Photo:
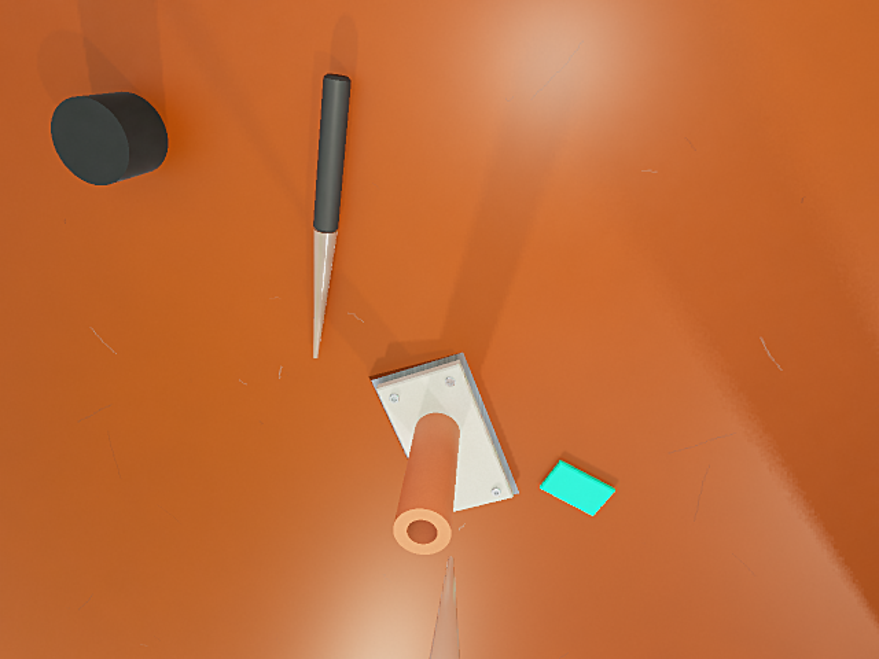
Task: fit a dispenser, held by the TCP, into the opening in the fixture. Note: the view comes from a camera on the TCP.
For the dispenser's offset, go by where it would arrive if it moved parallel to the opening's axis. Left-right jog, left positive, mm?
9.5 mm
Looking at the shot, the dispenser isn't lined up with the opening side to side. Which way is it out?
Right
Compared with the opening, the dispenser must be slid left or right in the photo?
Left
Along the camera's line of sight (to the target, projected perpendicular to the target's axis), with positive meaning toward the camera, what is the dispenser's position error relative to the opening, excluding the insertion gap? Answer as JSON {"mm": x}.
{"mm": 2.1}
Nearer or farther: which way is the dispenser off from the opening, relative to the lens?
Nearer
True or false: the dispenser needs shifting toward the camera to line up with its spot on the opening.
False
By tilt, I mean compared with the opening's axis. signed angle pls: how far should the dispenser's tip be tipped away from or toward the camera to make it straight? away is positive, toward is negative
-14°
